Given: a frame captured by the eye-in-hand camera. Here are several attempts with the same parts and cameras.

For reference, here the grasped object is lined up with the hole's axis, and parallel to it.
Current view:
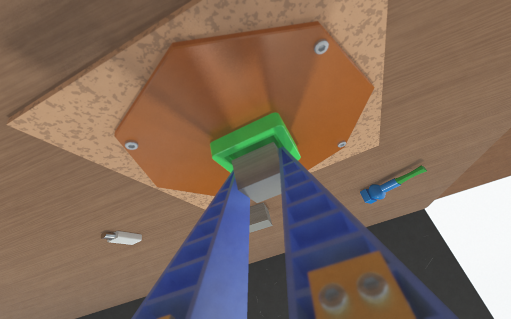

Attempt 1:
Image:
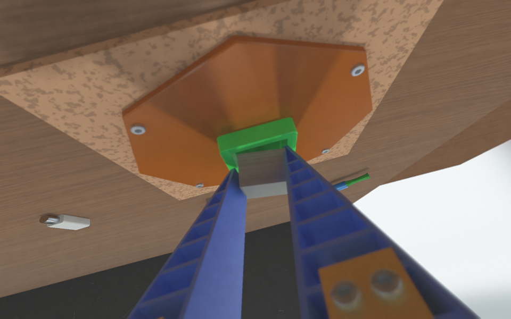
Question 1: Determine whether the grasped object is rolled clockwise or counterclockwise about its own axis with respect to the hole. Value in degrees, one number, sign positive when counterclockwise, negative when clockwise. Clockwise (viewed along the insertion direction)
1

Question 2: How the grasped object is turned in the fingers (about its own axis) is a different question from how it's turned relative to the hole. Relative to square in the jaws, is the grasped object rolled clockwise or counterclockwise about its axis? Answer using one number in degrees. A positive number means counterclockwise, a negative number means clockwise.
-15

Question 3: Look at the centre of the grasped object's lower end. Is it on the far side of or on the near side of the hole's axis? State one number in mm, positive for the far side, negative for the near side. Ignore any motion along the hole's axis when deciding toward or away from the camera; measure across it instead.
-2.3

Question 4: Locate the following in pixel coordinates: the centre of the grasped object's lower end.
(262, 160)

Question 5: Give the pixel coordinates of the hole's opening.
(261, 157)

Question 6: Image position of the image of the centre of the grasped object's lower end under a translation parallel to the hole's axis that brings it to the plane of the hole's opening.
(261, 156)

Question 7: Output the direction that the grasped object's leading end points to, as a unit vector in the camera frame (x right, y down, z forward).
[-0.10, -0.92, 0.39]

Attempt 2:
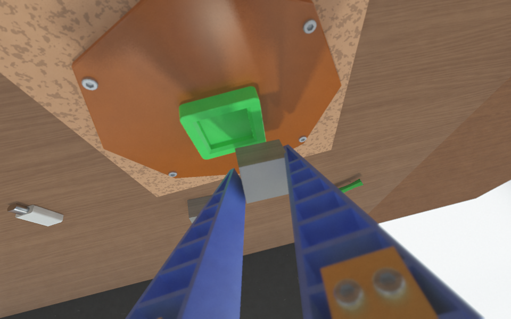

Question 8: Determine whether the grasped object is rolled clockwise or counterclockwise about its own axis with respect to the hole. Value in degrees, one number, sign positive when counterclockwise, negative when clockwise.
-4

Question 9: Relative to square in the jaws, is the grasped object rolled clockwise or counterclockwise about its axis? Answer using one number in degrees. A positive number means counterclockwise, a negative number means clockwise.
-19

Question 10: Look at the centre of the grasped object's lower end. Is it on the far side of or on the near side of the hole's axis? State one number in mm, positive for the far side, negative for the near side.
14.6

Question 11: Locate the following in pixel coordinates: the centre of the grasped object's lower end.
(259, 161)

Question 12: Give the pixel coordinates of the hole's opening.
(228, 132)

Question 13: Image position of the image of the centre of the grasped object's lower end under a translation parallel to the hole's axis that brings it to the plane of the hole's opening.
(253, 140)

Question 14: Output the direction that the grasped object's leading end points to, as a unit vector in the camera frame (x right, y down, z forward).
[-0.18, -0.55, 0.81]

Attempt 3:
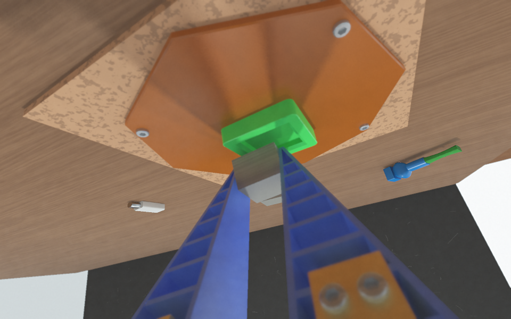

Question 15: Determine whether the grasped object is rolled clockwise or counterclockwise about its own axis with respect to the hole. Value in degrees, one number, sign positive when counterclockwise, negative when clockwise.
-6

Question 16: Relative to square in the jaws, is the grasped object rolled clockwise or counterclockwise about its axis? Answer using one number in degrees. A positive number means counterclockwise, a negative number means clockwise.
0

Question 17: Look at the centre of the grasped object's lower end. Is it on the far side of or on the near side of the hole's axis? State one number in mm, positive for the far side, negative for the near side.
7.7

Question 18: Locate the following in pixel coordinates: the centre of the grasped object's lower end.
(260, 160)

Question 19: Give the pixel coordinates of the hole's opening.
(273, 144)

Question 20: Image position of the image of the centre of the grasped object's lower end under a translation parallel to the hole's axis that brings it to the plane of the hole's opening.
(259, 152)

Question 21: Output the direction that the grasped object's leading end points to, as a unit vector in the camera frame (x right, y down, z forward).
[-0.23, -0.82, 0.52]

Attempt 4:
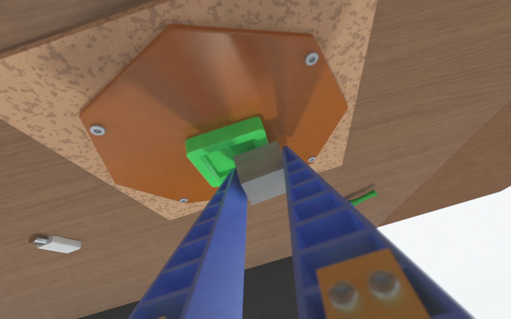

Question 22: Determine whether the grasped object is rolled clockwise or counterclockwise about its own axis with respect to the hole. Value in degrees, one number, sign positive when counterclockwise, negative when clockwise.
0

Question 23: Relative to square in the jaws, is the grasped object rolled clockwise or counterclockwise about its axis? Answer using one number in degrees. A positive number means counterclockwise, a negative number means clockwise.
-13

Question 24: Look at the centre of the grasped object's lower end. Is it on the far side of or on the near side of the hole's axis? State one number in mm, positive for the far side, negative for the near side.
3.8

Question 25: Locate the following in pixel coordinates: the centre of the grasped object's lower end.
(259, 161)

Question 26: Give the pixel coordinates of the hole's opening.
(235, 162)

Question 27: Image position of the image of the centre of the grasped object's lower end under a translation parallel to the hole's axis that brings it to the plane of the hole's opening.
(258, 159)

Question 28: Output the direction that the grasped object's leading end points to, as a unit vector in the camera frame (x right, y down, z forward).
[-0.28, -0.75, 0.60]

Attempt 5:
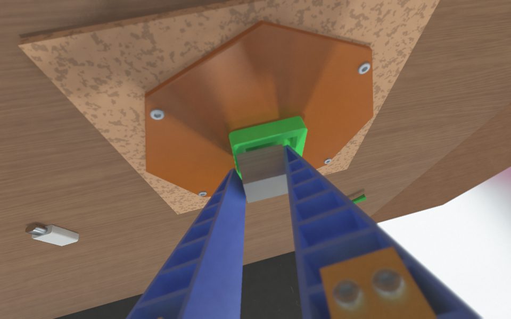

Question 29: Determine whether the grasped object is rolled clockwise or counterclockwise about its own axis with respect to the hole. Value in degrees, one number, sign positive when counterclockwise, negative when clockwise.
1

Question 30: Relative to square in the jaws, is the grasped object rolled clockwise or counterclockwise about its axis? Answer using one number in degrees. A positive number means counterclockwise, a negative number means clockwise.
-20

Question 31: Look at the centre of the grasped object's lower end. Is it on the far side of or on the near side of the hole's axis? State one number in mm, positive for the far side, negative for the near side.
-4.2

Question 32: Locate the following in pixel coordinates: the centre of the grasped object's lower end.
(260, 161)

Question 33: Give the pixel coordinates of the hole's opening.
(270, 157)

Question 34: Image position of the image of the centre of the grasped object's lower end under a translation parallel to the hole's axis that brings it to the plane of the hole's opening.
(259, 158)

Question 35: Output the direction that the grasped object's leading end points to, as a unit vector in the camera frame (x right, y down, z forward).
[-0.23, -0.82, 0.52]

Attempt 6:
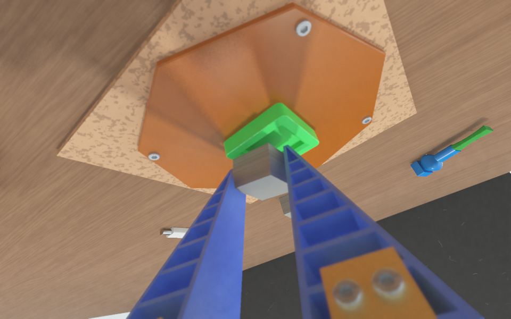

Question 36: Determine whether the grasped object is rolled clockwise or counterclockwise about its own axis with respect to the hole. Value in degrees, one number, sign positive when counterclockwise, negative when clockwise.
1

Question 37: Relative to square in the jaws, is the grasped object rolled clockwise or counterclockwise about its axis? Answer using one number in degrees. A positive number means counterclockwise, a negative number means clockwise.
16

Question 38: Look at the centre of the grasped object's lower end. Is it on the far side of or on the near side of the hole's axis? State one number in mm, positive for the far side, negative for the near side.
0.5

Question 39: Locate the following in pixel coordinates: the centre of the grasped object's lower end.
(263, 159)

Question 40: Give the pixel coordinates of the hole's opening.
(274, 149)

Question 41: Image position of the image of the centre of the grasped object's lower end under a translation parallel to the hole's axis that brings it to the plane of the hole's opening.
(262, 154)

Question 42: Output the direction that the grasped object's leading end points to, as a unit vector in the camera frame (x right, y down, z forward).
[-0.04, -0.87, 0.49]

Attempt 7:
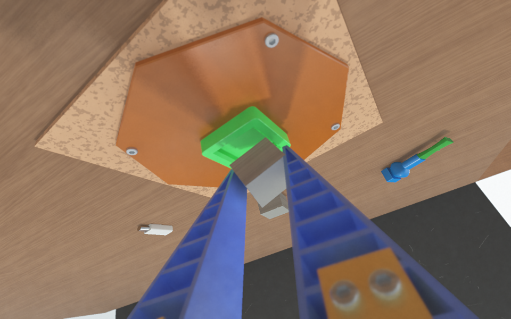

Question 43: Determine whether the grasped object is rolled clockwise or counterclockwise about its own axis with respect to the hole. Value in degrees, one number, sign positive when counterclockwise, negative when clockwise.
-19

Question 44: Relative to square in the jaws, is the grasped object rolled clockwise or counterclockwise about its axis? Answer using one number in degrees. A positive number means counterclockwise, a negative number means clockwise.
-6

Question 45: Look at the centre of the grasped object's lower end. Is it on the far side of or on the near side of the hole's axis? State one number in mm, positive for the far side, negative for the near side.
-3.4

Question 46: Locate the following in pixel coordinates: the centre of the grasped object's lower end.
(255, 163)

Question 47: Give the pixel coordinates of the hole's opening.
(248, 150)

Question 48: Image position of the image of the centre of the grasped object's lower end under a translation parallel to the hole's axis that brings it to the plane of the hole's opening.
(250, 146)

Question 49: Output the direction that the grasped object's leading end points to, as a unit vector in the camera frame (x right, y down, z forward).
[-0.52, -0.55, 0.65]
